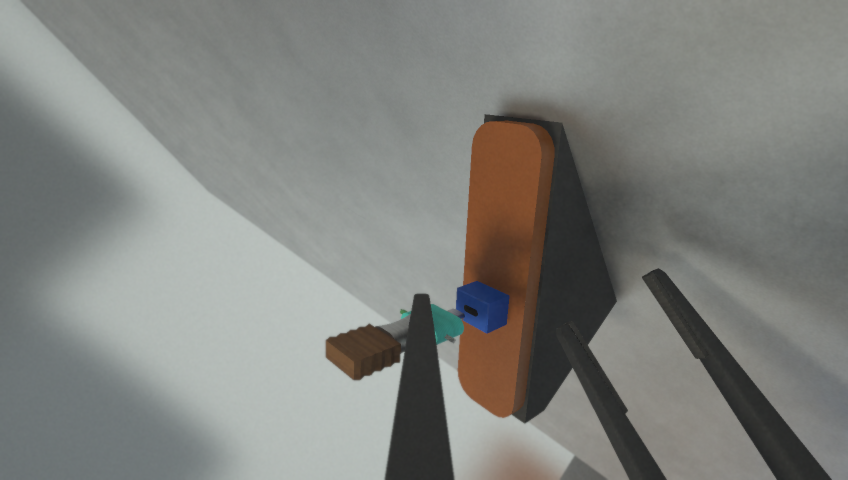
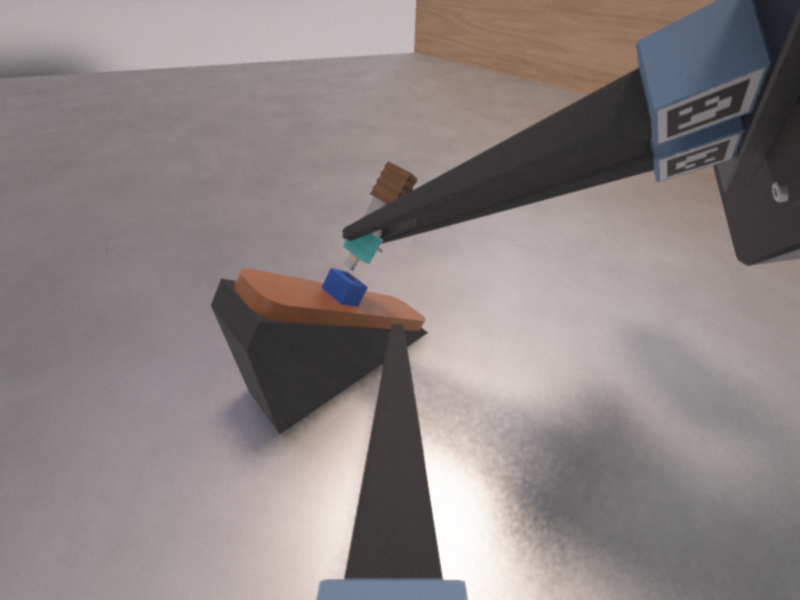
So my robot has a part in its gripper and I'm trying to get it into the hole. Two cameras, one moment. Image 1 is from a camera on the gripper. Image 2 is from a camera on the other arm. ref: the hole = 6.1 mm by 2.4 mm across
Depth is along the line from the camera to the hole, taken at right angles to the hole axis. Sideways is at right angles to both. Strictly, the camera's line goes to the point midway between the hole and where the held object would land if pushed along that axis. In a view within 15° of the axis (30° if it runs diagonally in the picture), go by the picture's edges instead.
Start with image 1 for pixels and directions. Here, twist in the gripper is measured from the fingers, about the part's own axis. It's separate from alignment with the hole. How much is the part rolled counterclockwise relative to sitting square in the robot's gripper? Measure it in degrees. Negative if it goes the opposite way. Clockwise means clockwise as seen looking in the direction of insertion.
0
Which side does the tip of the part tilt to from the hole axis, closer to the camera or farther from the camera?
farther
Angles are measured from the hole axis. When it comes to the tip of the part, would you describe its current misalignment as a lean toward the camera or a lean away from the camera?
Away
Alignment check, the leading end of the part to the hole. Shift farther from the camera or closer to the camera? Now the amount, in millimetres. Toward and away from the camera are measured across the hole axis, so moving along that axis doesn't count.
closer, 2 mm
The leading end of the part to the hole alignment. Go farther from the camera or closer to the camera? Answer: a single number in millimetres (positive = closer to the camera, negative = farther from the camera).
2
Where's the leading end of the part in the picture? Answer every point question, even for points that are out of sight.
[458, 313]
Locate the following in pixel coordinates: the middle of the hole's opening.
[470, 310]
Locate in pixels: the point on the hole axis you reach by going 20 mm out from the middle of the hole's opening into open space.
[420, 330]
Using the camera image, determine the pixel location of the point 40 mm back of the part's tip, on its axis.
[349, 355]
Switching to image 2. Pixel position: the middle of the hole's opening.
[349, 277]
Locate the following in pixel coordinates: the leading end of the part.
[348, 267]
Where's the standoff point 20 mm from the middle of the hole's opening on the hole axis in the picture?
[371, 232]
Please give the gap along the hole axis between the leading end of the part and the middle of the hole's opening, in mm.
3 mm
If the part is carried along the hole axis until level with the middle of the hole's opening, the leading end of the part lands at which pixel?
[345, 274]
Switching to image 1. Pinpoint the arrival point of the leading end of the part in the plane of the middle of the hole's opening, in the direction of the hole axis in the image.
[465, 310]
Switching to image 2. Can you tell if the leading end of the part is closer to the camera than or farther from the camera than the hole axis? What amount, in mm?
farther, 1 mm
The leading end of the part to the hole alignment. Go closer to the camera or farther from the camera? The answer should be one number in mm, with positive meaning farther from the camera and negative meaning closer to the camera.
-1
